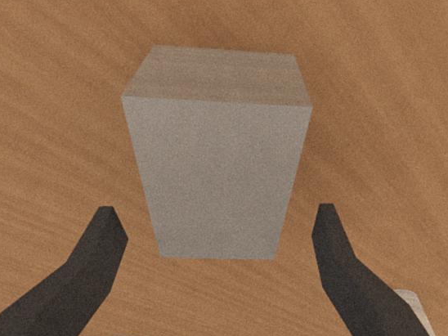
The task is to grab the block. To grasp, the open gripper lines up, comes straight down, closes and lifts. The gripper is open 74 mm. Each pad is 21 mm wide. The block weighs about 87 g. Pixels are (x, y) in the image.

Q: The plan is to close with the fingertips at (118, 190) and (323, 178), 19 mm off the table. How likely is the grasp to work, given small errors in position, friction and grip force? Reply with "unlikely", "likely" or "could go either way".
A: likely
